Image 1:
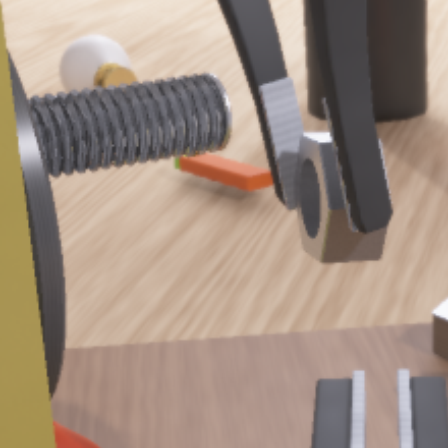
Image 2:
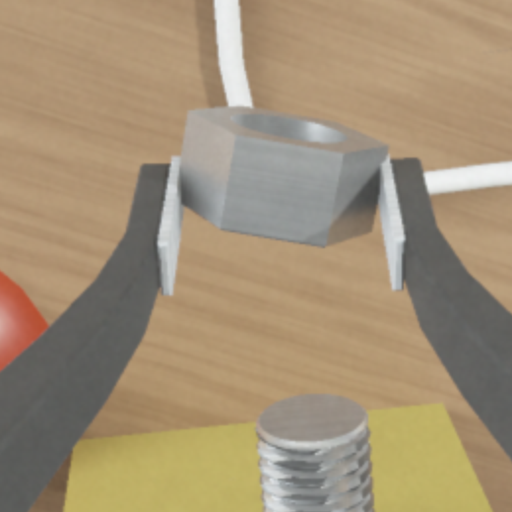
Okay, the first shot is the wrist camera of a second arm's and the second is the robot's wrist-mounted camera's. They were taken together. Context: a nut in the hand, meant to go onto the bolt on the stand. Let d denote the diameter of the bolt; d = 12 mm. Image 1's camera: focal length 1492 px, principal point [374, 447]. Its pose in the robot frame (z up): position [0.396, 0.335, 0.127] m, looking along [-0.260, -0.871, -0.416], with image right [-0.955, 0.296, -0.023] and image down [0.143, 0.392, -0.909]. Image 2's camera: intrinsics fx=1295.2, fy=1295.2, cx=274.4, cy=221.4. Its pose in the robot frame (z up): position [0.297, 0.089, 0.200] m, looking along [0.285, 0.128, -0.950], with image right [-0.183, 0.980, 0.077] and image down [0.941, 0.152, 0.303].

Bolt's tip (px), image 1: [215, 111]
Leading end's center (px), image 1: [310, 198]
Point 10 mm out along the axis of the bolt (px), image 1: [274, 103]
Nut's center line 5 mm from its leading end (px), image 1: [339, 196]
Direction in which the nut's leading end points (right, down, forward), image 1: [-0.95, 0.10, -0.29]
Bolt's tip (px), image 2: [311, 416]
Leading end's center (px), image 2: [273, 217]
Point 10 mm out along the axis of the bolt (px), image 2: [305, 326]
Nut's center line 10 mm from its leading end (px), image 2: [288, 129]
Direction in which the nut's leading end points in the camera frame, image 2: [-0.17, 0.96, 0.24]
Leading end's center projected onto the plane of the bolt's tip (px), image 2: [283, 354]
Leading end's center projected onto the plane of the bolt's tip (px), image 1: [218, 215]
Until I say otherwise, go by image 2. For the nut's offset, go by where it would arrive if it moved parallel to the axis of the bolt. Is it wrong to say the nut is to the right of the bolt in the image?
Yes
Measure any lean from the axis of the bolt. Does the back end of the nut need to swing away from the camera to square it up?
No
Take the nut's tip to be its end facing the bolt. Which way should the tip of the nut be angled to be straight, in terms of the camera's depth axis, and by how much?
Away from the camera, 3.7°
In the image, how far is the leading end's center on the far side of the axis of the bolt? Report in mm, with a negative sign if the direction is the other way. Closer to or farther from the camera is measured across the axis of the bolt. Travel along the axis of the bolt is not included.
16.3
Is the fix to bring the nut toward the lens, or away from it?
Toward the lens, 16.3 mm.
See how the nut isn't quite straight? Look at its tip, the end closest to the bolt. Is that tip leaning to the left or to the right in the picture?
Left
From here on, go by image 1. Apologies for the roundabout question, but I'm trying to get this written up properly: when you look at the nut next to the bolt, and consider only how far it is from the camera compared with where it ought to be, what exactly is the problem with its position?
It's too far from the camera
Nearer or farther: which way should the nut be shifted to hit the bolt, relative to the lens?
Nearer
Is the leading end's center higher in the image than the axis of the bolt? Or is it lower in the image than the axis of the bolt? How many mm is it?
Lower, 15.4 mm
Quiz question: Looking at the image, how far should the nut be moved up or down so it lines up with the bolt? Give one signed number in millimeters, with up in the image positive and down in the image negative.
+15.4 mm
